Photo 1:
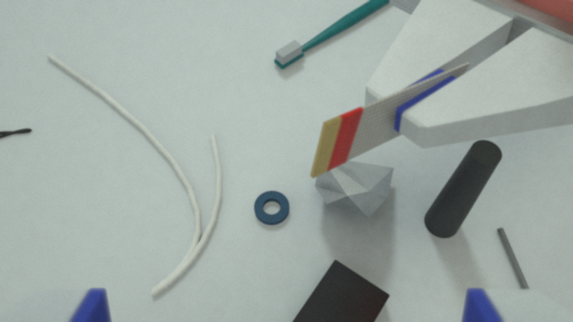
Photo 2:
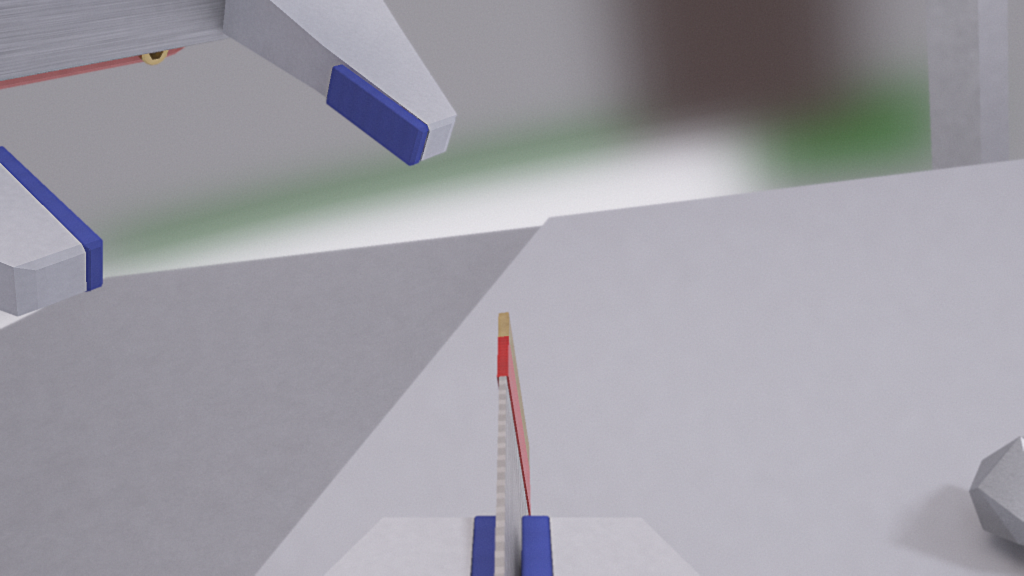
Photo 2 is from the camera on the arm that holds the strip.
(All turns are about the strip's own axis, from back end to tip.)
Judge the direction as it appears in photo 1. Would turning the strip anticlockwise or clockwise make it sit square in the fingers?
Anticlockwise

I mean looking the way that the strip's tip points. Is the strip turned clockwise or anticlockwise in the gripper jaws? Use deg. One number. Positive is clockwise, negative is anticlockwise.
-7

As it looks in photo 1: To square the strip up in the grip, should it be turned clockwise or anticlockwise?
Anticlockwise
